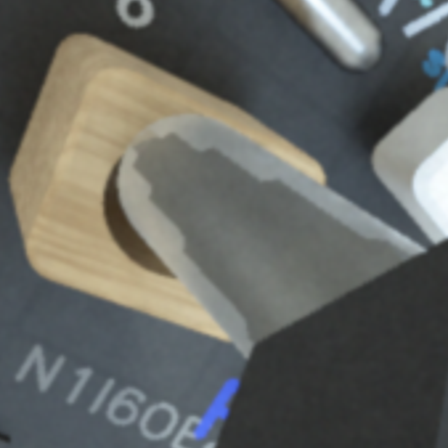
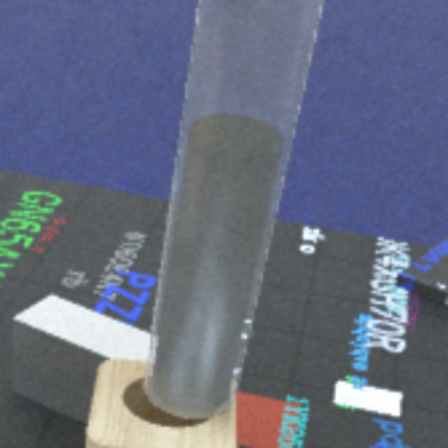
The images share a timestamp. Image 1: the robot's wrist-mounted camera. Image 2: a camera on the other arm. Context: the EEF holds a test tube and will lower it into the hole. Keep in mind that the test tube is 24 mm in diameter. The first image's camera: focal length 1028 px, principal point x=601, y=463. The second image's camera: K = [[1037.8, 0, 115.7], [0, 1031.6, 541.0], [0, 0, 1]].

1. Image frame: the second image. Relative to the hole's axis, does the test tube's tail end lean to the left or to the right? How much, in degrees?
right, 1.1°
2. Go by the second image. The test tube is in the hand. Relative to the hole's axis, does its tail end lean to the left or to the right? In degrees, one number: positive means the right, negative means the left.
1.1
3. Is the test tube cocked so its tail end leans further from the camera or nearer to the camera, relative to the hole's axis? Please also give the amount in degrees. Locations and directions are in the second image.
nearer, 3.6°
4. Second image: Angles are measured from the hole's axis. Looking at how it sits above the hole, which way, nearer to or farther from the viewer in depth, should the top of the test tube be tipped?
Away from the viewer
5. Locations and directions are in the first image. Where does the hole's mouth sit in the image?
x=181, y=208
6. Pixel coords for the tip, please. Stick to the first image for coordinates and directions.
x=193, y=186
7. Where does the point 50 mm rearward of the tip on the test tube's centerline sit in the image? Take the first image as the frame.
x=288, y=268
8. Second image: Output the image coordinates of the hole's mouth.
x=169, y=400
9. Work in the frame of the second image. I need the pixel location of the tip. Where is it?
x=189, y=393
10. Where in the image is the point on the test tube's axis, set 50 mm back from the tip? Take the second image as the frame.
x=221, y=215
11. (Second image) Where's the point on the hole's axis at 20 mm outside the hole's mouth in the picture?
x=179, y=332
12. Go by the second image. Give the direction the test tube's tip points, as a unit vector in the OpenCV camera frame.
[-0.10, 0.71, 0.70]
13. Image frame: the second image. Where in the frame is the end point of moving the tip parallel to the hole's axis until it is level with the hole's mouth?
x=187, y=401
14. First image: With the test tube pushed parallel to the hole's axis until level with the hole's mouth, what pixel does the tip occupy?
x=190, y=183
